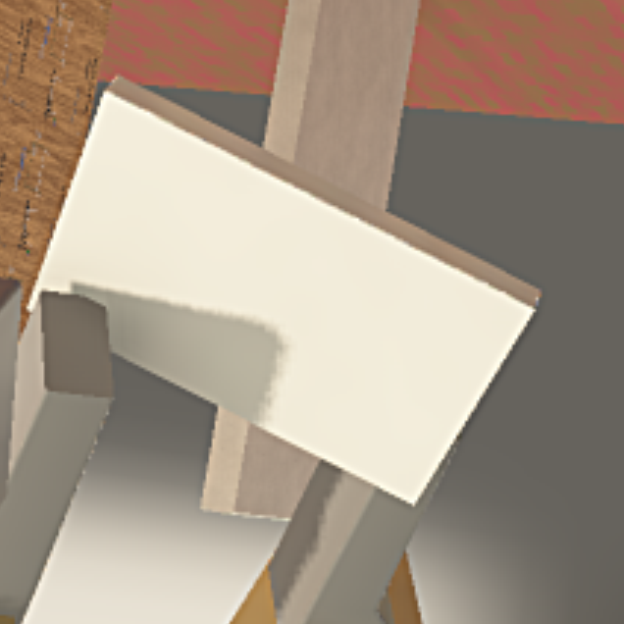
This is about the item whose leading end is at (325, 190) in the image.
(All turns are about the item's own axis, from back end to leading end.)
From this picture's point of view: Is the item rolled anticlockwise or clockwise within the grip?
clockwise
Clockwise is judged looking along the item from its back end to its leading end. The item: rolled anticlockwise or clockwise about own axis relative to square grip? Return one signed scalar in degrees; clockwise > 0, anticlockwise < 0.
-26.8
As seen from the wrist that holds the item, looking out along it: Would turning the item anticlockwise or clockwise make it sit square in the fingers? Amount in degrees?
26.8 degrees clockwise
